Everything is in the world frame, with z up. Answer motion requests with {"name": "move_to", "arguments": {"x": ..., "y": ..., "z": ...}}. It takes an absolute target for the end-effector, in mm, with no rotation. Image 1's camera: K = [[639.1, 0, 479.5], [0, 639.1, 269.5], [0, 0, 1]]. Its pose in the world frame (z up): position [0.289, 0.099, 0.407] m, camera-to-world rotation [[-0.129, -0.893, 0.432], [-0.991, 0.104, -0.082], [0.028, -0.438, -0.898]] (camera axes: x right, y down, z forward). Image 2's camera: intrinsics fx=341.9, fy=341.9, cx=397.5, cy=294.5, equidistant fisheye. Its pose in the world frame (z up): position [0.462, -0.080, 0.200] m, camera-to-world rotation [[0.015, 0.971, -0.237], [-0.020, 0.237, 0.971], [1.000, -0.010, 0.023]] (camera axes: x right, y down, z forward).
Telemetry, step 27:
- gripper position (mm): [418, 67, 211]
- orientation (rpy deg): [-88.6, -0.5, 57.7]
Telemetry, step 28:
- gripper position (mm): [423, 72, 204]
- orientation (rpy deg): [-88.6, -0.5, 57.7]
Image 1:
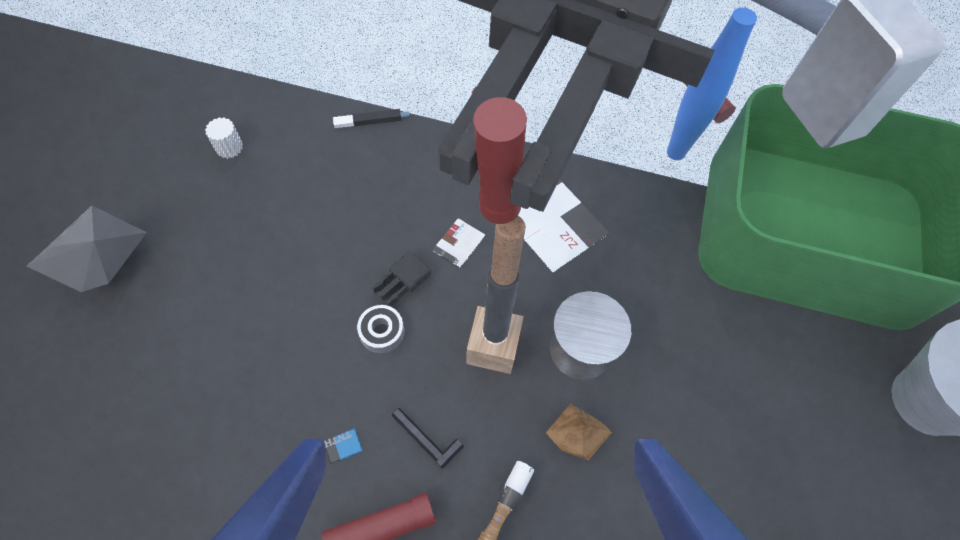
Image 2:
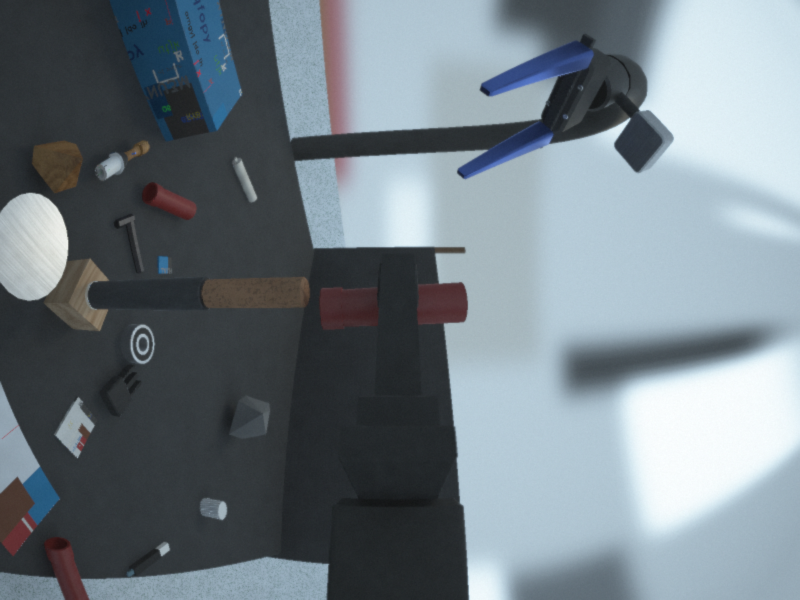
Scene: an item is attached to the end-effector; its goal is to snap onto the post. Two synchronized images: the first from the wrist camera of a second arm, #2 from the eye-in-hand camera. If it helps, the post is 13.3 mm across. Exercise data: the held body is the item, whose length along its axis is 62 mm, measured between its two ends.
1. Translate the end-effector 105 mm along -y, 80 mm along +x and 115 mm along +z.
{"name": "move_to", "arguments": {"x": 503, "y": -33, "z": 319}}
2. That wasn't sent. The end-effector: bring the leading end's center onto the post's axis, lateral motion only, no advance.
{"name": "move_to", "arguments": {"x": 416, "y": 68, "z": 204}}
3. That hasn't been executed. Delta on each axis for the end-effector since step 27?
[5, 5, -7]
